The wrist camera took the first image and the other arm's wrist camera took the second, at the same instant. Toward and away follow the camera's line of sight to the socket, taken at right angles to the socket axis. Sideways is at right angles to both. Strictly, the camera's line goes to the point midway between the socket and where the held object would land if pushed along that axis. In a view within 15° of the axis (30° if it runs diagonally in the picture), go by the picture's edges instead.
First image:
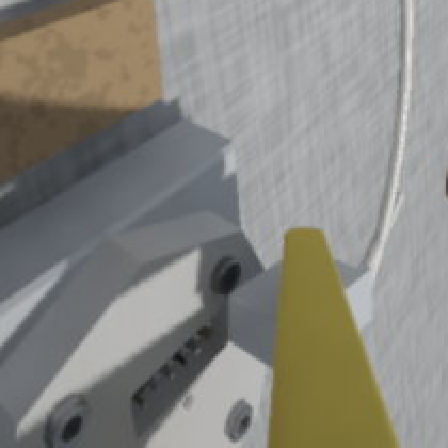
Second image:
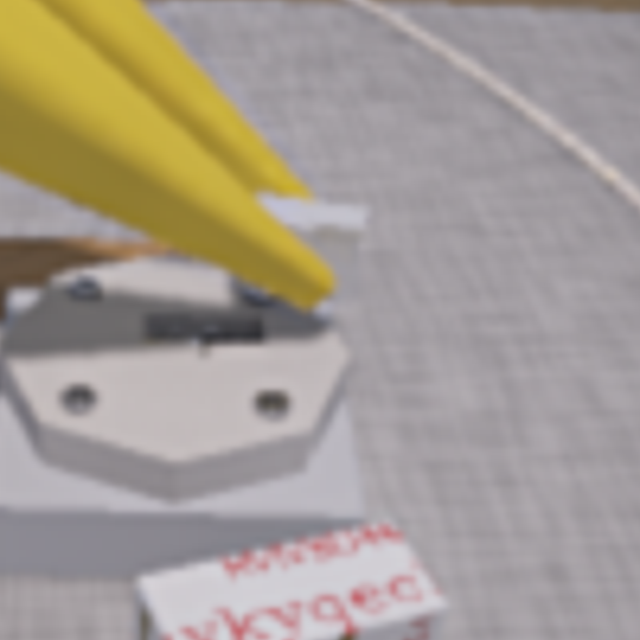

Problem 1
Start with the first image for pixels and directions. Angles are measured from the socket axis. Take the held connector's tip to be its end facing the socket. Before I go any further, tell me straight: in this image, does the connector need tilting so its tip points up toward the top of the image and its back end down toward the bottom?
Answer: Yes

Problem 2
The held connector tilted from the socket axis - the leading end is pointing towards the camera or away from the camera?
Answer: away

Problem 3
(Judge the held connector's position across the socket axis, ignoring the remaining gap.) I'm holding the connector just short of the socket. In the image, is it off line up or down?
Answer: up

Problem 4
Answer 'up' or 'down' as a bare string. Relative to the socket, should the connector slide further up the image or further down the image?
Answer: down

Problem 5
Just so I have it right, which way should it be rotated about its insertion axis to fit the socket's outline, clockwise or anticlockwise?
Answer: Anticlockwise

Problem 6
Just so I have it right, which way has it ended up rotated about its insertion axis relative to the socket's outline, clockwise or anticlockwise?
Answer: Clockwise

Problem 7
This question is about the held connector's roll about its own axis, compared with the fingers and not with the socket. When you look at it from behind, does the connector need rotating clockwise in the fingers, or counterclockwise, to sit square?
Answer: counterclockwise

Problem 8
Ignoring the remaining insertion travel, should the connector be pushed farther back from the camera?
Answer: No.

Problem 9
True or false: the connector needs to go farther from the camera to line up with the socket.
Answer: False
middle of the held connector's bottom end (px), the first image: (269, 289)
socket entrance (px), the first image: (184, 368)
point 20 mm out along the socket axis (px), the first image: (276, 447)
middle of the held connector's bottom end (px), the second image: (295, 285)
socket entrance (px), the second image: (203, 329)
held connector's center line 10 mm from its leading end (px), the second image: (299, 233)
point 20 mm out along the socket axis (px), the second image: (209, 230)
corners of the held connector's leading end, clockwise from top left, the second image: (240, 267), (356, 282), (352, 303), (233, 287)
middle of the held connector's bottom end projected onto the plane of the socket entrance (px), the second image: (293, 311)
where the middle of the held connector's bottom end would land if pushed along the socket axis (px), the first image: (245, 274)
